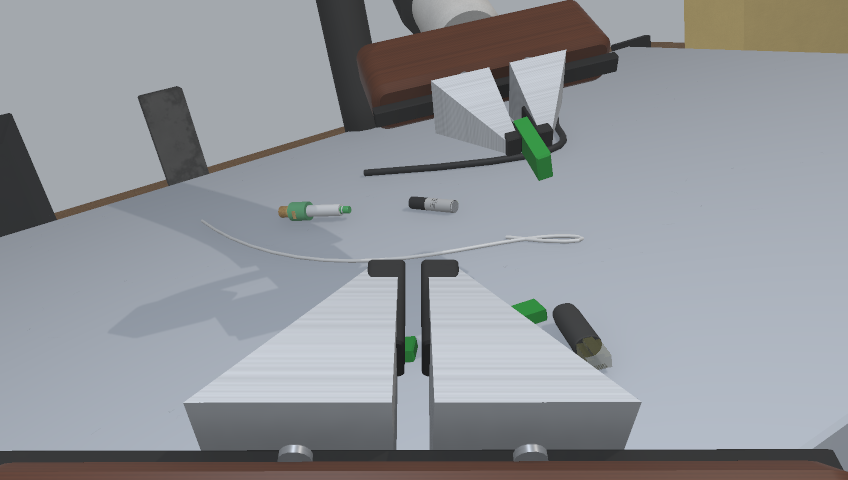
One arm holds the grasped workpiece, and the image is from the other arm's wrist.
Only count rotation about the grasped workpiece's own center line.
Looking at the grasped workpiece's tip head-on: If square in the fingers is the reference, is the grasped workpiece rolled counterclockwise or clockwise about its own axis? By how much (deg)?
7 deg counterclockwise
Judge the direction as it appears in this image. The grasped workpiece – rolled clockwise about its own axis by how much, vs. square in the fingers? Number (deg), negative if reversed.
-7
